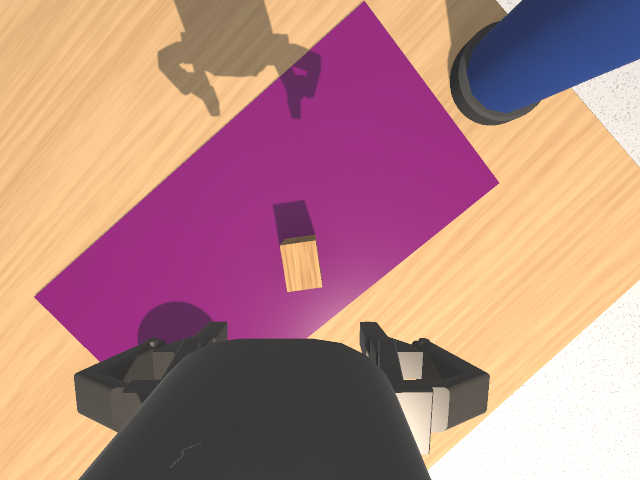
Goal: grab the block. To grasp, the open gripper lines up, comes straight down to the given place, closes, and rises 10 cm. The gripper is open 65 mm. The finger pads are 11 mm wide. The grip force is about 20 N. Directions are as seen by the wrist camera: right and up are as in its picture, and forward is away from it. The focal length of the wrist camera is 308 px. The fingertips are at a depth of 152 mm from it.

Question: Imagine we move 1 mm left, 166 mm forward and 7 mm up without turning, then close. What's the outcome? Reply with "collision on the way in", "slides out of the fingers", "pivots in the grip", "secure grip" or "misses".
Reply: secure grip

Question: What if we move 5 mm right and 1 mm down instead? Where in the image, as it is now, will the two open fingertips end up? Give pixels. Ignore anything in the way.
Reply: (238, 334) and (370, 334)

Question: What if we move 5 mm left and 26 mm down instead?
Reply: (216, 386) and (348, 386)

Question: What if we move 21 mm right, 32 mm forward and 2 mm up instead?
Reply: (278, 312) and (387, 312)

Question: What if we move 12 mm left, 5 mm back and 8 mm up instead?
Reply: (198, 319) and (335, 319)

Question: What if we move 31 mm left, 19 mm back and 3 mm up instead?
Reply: (142, 338) and (294, 338)

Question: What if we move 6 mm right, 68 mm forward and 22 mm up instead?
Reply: (264, 273) and (355, 273)

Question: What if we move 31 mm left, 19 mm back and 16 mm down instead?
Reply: (143, 383) and (294, 383)

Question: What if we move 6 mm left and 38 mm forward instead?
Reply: (236, 314) and (341, 314)
